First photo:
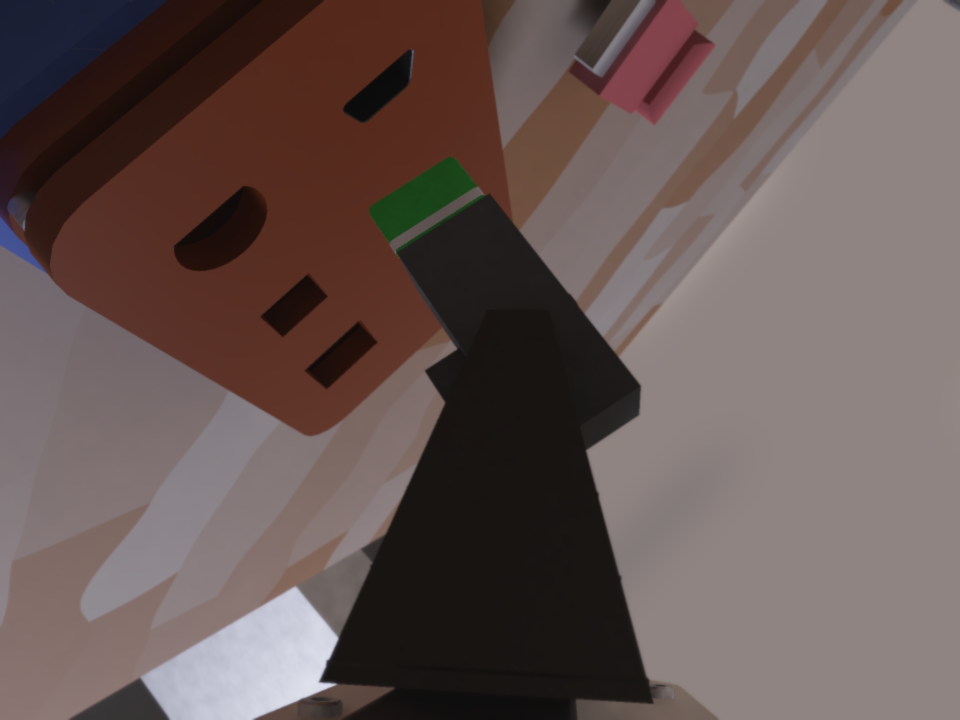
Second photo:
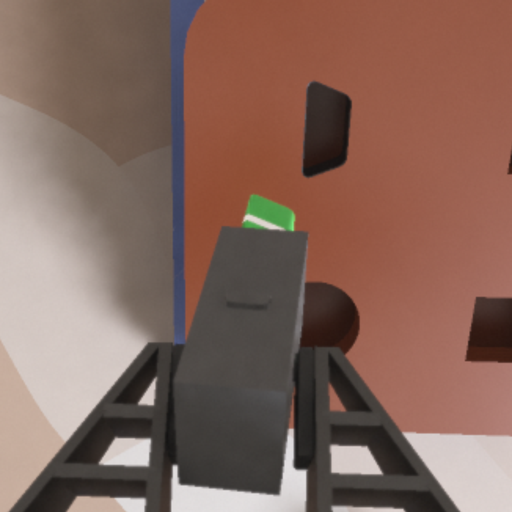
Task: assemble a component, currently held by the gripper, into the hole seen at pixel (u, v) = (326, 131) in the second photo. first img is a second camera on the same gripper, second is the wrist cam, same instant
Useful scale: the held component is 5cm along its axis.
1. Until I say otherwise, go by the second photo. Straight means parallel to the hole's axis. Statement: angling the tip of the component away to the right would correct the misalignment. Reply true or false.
false
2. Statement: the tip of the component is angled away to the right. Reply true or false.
true
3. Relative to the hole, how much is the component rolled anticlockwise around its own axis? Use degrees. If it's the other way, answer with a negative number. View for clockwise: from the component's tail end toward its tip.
0.0
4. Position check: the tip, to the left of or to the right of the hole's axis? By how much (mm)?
10.3 mm left
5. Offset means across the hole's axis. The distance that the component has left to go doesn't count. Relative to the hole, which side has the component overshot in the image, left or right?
Left
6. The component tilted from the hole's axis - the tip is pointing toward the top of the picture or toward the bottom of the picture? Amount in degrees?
10.9° up
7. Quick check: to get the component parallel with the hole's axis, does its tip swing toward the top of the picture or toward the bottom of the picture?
down
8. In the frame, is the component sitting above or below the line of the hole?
Below
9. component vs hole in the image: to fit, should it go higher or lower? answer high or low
high
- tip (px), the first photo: [415, 193]
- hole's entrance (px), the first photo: [382, 90]
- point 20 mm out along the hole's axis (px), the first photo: [453, 154]
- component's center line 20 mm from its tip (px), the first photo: [478, 280]
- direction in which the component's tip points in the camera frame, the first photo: [-0.52, -0.75, 0.40]
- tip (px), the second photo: [271, 239]
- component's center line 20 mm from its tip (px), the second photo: [257, 305]
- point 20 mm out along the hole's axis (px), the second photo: [336, 154]
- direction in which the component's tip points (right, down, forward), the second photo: [0.17, -0.61, 0.77]
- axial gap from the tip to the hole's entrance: 26.3 mm
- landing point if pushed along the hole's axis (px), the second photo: [268, 197]
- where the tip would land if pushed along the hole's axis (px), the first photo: [315, 101]
